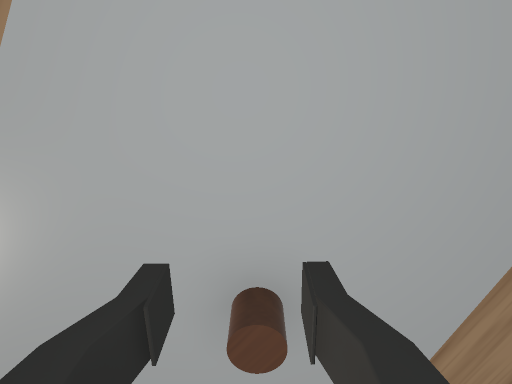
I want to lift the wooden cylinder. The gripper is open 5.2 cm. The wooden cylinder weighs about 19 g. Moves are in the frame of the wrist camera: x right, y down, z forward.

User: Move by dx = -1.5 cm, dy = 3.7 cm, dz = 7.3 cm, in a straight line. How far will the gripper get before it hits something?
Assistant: About 5.3 cm
